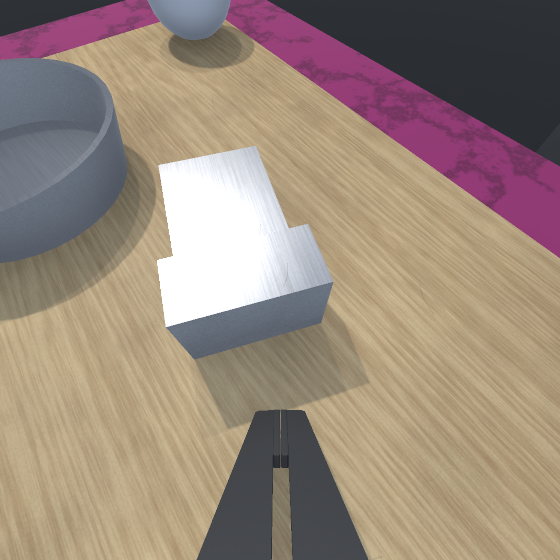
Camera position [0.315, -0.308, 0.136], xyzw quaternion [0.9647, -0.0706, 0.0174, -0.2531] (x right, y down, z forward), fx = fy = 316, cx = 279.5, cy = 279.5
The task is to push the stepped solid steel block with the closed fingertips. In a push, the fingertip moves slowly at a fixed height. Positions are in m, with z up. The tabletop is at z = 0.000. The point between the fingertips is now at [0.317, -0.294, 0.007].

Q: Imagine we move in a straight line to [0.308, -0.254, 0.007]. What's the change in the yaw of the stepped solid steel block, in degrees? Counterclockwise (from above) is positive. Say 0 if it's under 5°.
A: 0

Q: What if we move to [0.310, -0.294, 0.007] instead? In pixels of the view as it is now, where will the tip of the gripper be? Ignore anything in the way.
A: [262, 418]

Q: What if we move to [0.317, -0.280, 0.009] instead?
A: [274, 375]

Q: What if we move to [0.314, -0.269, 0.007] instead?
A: [264, 352]
